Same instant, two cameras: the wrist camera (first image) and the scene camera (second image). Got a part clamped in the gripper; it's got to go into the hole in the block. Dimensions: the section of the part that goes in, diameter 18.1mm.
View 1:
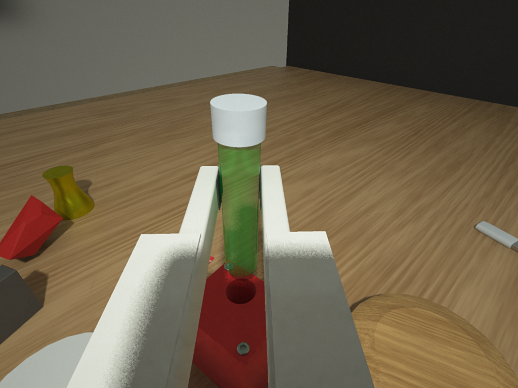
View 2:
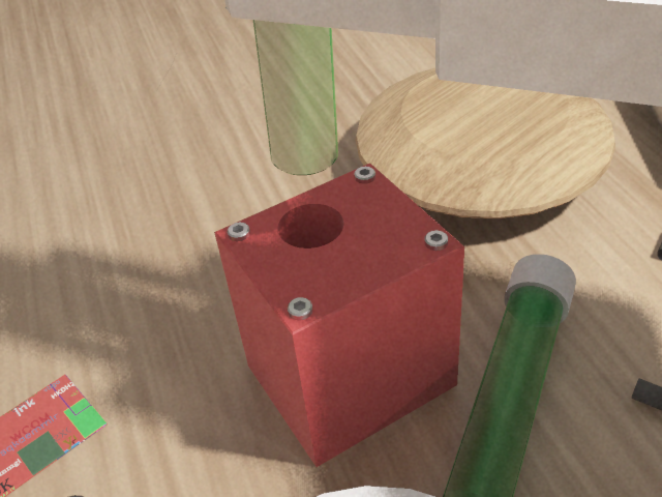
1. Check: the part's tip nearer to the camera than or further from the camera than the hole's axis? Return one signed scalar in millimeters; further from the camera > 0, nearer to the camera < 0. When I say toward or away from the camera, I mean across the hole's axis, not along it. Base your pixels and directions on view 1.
-0.5
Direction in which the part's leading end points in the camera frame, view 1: [-0.03, 0.82, 0.57]
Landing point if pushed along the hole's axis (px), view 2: (313, 222)
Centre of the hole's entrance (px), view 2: (310, 225)
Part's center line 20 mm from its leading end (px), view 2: (298, 91)
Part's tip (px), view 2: (304, 157)
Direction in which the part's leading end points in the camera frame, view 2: [0.05, 0.74, 0.67]
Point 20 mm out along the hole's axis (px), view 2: (303, 170)
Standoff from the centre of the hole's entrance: 23.5 mm
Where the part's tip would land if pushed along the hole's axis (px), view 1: (242, 291)

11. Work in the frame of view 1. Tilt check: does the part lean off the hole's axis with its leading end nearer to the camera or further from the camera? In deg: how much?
Further, 1 deg

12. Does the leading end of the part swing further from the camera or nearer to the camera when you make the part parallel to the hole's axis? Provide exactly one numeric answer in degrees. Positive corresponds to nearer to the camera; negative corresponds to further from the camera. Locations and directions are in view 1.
1

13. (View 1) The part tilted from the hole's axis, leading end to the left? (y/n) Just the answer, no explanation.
Yes

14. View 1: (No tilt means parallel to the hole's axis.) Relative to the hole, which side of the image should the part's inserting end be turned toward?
Right
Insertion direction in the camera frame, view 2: [0.08, 0.72, 0.69]
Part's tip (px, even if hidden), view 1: (241, 265)
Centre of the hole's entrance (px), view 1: (240, 290)

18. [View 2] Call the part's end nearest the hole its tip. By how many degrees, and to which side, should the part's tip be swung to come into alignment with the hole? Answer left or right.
2 degrees, right

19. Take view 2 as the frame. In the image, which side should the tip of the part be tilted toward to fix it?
Right
